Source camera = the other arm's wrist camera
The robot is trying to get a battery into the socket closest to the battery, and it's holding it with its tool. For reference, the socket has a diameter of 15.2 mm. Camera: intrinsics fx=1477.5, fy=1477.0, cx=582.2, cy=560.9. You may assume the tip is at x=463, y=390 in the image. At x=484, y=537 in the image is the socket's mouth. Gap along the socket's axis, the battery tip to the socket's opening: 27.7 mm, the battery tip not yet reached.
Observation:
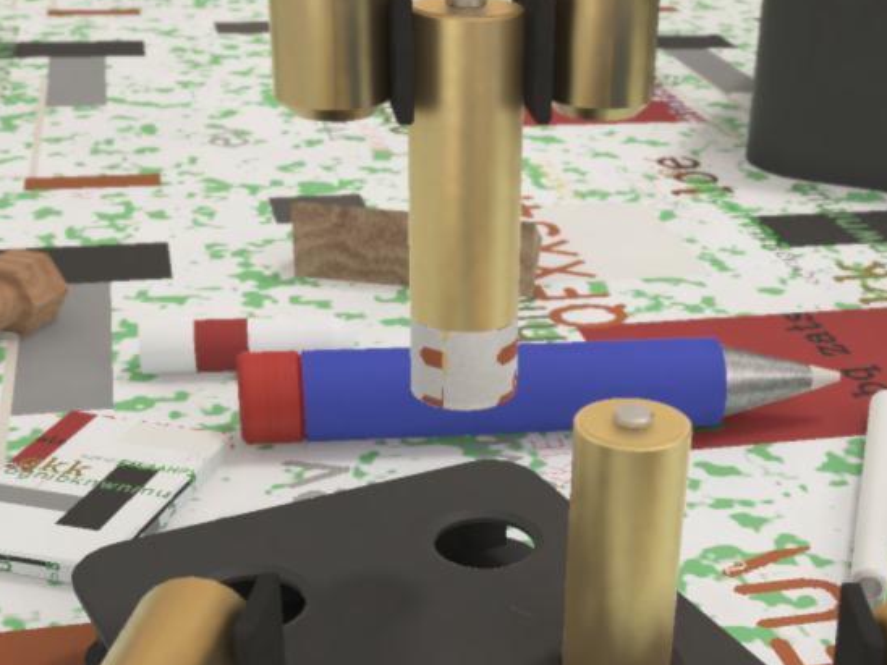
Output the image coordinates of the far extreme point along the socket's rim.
x=484, y=513

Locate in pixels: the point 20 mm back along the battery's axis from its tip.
x=464, y=248

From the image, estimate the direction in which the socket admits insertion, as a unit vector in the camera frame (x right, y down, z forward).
[-0.05, 0.86, 0.51]

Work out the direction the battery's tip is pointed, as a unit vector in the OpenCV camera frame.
[-0.05, 0.86, 0.51]

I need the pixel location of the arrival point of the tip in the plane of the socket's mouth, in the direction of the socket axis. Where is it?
x=462, y=563

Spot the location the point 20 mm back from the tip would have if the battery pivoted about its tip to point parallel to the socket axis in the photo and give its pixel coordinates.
x=464, y=248

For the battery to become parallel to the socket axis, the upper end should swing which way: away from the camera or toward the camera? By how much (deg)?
0°

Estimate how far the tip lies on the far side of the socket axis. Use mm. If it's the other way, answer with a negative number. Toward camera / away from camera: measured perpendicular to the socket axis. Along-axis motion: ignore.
-7.6

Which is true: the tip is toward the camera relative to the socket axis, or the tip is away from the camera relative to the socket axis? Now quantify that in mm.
7.6 mm toward
